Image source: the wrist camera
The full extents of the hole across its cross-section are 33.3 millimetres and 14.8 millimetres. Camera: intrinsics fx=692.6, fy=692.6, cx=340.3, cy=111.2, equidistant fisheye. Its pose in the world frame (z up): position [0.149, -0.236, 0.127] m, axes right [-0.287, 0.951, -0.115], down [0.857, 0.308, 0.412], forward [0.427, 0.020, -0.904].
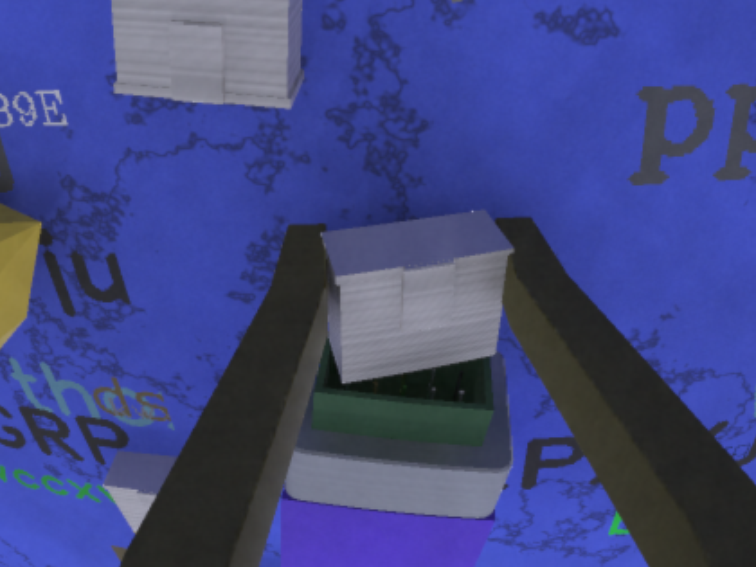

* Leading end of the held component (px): (411, 348)
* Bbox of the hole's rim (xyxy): [322, 338, 486, 404]
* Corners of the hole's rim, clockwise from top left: (331, 338), (483, 354), (486, 404), (322, 387)
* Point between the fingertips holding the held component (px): (410, 246)
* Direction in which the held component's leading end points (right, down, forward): [0.02, 0.92, 0.39]
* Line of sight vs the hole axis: 44°
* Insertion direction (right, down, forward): [-0.07, 0.90, 0.42]
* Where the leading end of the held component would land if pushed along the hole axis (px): (410, 353)
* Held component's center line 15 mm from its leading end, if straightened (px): (420, 295)

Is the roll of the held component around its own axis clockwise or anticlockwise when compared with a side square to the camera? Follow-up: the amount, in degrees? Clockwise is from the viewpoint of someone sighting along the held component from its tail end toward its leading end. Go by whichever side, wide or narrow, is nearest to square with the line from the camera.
19° anticlockwise

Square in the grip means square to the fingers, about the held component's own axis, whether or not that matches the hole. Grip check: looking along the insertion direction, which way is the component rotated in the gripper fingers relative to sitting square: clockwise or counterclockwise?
Counterclockwise

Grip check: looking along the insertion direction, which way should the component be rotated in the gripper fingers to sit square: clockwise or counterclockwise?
Clockwise

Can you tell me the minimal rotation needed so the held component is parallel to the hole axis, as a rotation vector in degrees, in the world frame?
[0, 1, -5]

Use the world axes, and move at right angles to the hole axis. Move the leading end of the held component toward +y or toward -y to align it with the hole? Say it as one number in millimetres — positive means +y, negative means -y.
-0.5

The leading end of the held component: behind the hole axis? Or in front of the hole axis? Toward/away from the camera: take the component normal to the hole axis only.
Behind

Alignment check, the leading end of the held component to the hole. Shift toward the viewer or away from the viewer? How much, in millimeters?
5.5 mm toward

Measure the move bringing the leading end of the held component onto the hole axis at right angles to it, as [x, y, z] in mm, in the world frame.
[0.1, -0.5, 5.5]

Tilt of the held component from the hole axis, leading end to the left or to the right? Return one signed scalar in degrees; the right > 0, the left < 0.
5

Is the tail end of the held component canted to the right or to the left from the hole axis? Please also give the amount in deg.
5° left

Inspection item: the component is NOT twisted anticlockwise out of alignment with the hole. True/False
False

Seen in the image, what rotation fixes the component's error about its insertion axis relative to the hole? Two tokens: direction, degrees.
clockwise 18

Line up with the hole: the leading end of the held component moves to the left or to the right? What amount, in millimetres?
0.1 mm left
